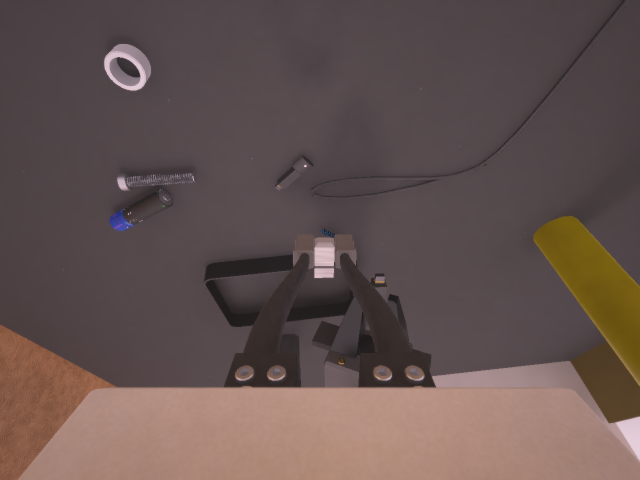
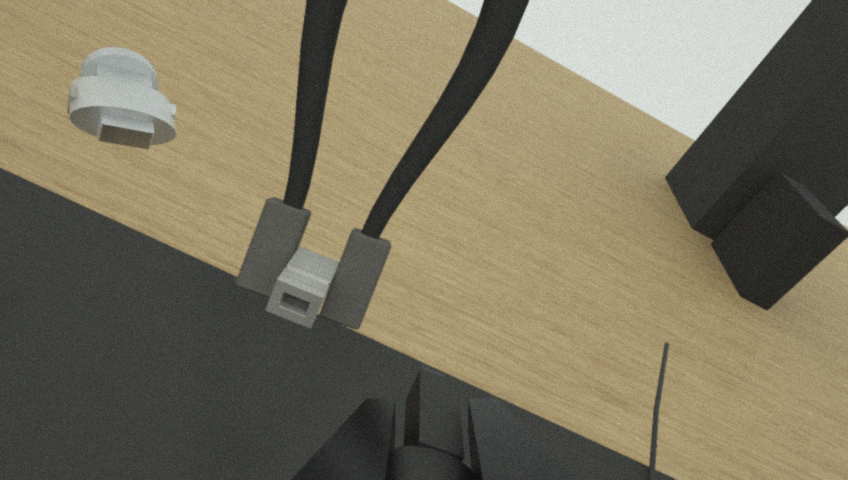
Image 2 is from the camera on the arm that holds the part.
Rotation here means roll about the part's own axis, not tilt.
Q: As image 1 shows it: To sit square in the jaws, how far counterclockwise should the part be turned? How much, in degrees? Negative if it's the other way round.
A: -23

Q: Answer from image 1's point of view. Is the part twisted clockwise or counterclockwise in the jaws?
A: counterclockwise

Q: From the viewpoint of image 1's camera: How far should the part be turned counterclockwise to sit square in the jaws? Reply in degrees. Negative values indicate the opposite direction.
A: -23

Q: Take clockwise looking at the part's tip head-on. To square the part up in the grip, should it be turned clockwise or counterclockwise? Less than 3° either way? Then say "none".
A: clockwise
